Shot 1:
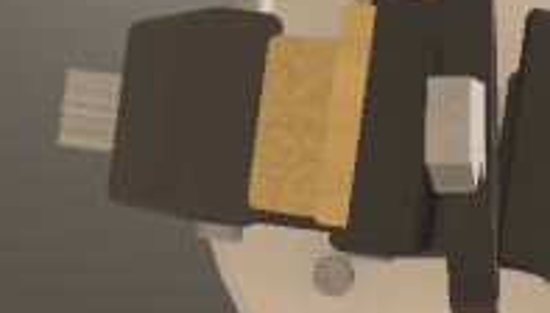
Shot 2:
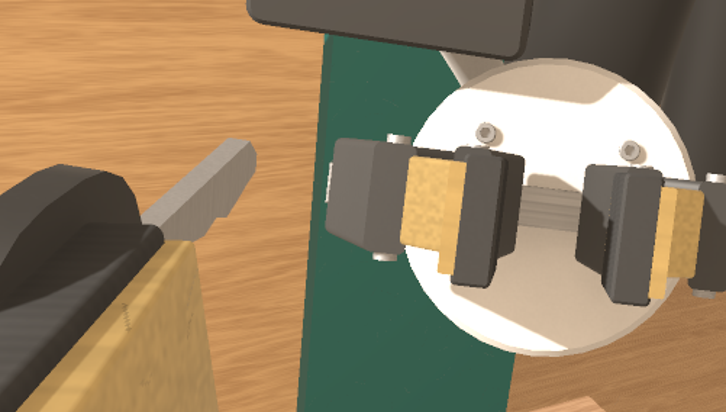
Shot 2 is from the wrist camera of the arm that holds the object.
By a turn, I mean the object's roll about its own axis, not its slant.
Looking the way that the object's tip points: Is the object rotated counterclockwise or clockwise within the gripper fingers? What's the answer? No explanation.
Clockwise
